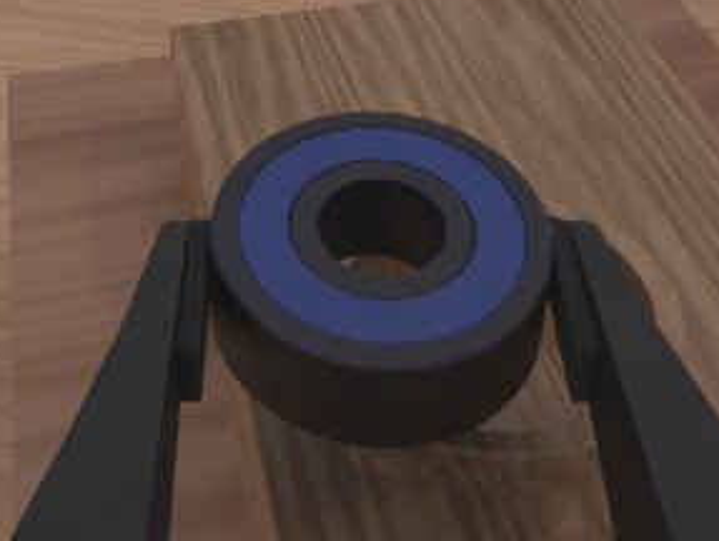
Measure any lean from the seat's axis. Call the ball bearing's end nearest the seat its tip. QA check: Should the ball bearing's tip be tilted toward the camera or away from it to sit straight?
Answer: The tip should be tilted 6° toward the camera.

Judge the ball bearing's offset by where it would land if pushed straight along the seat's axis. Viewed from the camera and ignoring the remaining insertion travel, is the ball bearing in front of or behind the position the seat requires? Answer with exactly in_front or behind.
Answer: in_front

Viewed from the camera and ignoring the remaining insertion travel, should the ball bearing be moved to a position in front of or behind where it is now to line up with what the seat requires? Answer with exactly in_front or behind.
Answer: behind

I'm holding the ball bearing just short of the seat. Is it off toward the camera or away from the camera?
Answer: It's off toward the camera.

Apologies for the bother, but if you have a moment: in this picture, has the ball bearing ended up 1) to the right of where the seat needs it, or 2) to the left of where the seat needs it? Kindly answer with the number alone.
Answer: 2

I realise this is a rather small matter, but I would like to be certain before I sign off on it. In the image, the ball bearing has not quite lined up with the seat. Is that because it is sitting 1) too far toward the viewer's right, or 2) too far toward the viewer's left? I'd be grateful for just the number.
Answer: 2

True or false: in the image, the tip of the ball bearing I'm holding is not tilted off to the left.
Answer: False

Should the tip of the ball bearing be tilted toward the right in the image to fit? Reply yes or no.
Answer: yes

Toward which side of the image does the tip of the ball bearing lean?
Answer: Left
